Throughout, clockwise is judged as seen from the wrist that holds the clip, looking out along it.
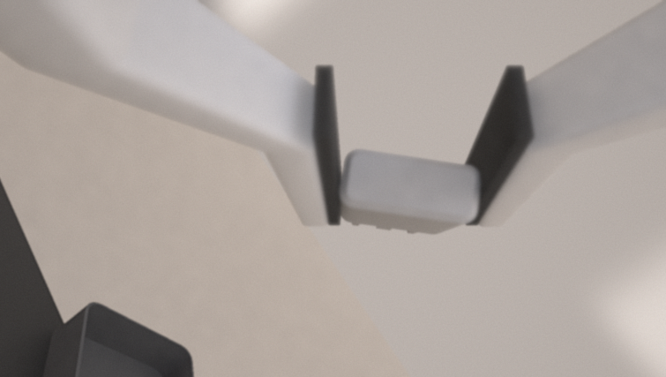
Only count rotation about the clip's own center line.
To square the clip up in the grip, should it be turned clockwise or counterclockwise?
Counterclockwise
